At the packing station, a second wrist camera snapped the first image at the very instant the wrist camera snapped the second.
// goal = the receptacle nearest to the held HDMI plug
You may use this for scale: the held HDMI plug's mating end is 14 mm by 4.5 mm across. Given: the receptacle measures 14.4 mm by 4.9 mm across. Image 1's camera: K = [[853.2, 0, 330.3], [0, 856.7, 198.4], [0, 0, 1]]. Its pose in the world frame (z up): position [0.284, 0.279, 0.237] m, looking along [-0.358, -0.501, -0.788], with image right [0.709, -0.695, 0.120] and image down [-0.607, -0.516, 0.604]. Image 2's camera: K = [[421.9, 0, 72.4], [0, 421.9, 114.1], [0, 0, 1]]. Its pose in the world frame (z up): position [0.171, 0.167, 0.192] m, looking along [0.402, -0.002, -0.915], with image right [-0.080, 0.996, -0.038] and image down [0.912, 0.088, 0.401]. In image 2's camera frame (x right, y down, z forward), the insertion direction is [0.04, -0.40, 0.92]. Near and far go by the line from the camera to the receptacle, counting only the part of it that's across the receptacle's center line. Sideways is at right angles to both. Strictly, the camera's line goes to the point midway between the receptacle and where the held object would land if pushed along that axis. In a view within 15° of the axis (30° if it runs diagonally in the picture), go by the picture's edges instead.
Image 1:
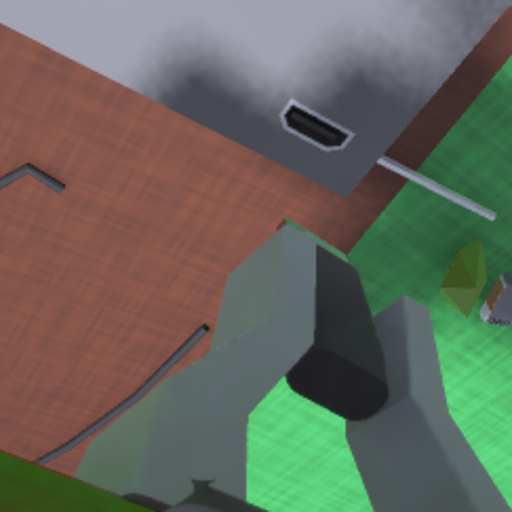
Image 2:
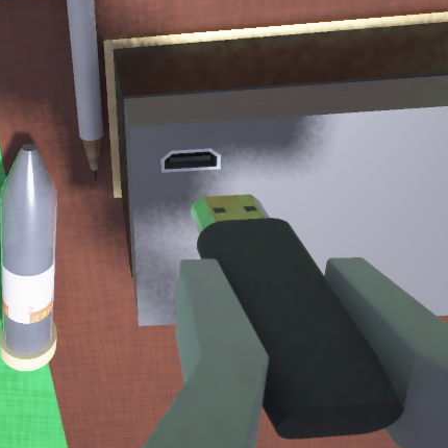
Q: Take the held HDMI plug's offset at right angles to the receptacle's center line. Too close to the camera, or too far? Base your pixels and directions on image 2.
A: Too close.
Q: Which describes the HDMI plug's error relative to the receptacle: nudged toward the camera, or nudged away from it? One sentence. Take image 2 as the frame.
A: It's nudged toward the camera.
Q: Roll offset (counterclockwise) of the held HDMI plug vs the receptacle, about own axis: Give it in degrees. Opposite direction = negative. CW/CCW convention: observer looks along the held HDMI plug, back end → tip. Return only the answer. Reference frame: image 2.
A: -5
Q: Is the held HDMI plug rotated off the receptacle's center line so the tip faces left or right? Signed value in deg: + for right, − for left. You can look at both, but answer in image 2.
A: -1
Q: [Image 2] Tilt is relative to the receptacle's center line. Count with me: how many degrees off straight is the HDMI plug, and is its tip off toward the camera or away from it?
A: 9 degrees, toward the camera.
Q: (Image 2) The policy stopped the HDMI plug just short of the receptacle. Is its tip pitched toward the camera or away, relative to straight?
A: Its tip is pitched toward the camera.
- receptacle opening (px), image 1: (314, 128)
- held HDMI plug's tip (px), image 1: (307, 243)
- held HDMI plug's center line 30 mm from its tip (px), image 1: (329, 344)
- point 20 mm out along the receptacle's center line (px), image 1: (325, 185)
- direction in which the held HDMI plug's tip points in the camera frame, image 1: [-0.13, -0.46, 0.88]
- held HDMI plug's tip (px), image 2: (224, 202)
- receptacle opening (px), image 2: (190, 160)
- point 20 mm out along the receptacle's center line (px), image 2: (209, 202)
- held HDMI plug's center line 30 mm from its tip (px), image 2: (300, 346)
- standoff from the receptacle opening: 30 mm
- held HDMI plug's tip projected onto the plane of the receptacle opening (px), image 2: (192, 137)
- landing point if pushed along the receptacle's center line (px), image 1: (293, 151)
